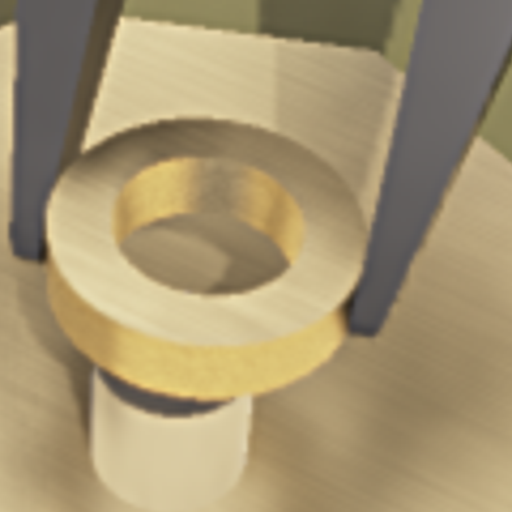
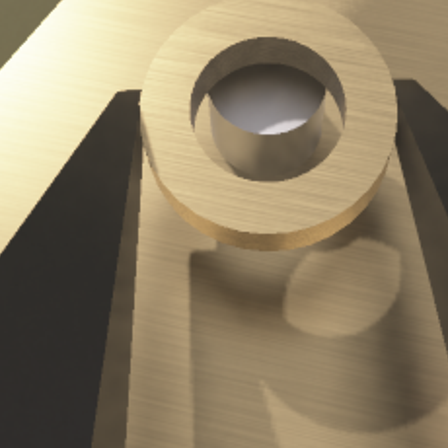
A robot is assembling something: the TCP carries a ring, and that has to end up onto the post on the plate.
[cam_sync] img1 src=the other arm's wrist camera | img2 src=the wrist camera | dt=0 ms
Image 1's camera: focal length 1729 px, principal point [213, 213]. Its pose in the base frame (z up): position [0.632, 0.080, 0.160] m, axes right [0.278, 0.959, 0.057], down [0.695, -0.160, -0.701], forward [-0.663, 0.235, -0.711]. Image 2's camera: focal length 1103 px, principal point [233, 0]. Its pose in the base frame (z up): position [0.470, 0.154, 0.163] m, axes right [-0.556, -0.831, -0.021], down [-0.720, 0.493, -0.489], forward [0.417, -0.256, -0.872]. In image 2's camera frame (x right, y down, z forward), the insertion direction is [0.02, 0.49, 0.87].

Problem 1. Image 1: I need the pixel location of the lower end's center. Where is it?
[202, 278]
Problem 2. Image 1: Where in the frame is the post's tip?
[175, 352]
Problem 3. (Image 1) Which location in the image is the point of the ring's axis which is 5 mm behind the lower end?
[205, 245]
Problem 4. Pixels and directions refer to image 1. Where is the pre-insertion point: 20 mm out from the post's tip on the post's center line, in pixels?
[184, 216]
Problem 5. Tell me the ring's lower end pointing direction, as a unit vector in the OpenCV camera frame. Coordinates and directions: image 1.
[-0.08, 0.71, 0.70]
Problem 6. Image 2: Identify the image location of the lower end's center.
[268, 130]
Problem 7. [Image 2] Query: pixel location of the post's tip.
[266, 77]
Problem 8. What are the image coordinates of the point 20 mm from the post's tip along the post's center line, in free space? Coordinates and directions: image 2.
[267, 8]
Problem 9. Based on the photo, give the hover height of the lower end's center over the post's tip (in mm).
2.2 mm
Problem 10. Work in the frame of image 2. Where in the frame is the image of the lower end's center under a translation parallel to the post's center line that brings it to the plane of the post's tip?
[268, 136]
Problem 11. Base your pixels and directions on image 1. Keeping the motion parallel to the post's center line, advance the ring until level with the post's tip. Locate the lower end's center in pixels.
[200, 292]
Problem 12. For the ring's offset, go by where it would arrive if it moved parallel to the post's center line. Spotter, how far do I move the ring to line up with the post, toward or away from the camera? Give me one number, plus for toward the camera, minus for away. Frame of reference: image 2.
-8.8 mm
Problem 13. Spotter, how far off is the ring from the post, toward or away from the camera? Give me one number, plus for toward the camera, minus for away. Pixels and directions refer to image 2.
+8.8 mm
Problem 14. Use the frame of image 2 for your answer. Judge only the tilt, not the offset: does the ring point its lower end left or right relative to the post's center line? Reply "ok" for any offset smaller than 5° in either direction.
ok
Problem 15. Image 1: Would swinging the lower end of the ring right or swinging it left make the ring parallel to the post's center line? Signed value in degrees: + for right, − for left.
1
